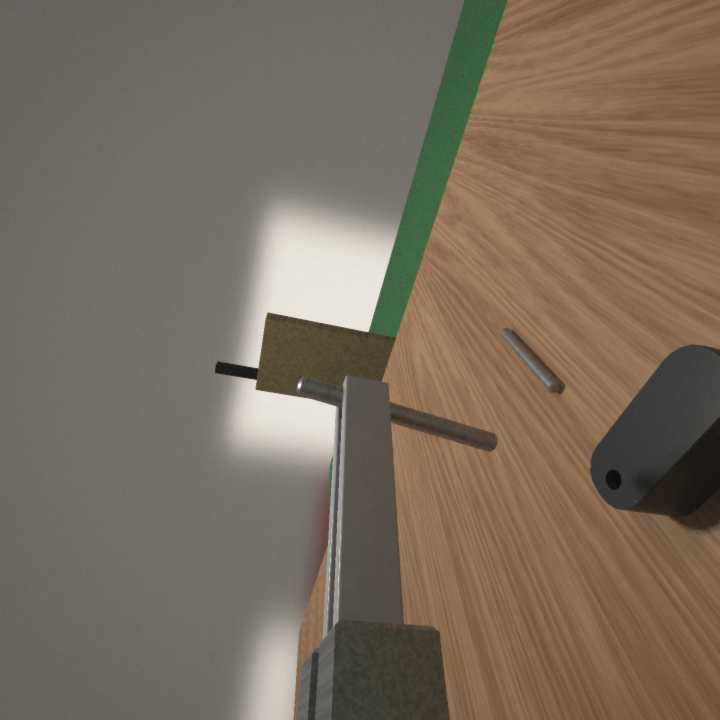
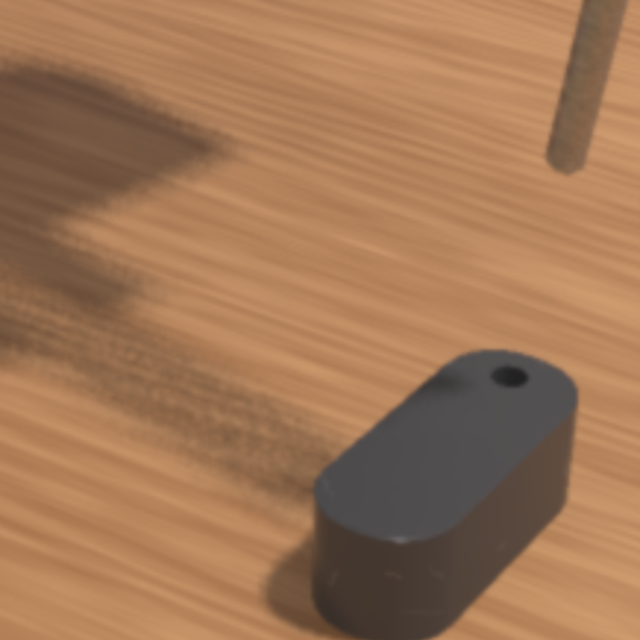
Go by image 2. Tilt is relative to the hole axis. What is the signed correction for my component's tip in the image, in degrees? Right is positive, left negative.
7°

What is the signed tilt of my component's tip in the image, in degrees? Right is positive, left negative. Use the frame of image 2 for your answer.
-7°

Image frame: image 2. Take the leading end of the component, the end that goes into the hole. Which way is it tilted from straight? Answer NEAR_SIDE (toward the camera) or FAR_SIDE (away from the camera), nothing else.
FAR_SIDE

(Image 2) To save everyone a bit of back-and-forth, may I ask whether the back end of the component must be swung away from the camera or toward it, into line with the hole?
Away

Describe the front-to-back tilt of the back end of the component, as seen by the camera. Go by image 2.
Leaning toward the camera

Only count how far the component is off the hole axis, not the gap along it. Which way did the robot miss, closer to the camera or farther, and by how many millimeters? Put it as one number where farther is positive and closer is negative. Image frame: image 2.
-5 mm

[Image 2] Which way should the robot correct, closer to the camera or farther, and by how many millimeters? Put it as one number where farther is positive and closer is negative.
+5 mm

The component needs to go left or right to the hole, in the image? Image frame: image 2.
Left

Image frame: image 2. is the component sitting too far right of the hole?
yes

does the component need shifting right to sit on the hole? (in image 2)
no
